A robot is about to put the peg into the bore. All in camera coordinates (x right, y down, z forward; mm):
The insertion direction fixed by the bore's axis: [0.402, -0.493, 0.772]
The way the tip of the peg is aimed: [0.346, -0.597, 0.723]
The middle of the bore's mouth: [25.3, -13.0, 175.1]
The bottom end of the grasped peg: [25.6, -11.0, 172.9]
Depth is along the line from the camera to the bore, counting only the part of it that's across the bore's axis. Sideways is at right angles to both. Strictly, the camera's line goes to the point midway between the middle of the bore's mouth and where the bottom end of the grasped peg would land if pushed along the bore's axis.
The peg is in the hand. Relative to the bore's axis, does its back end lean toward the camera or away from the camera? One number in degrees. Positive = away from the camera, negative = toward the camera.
4.6
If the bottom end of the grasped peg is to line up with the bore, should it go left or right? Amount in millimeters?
left, 1.6 mm
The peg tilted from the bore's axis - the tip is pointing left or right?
left
